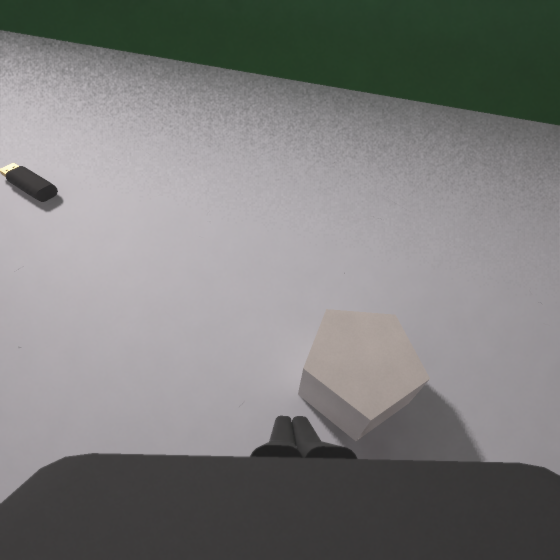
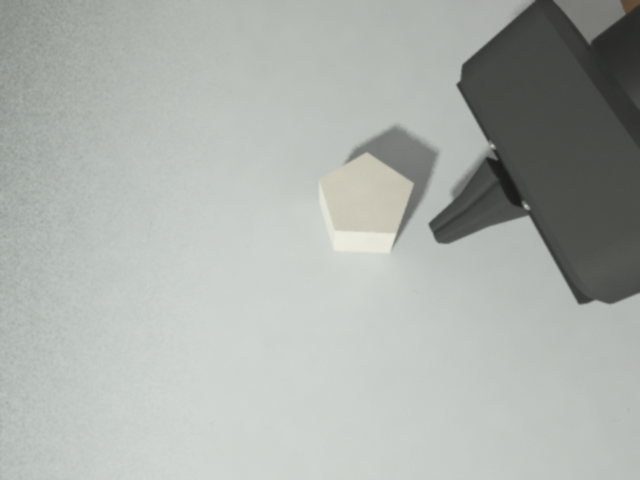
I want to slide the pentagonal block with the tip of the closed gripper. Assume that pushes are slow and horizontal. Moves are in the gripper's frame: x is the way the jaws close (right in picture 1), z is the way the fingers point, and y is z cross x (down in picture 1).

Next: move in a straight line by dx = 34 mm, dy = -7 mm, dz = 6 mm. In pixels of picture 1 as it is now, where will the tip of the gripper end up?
(371, 410)

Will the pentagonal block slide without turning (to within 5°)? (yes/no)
no

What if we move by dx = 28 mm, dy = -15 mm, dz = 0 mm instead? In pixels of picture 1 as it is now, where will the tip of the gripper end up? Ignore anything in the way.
(363, 396)

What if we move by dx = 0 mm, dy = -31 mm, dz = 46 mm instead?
(288, 331)
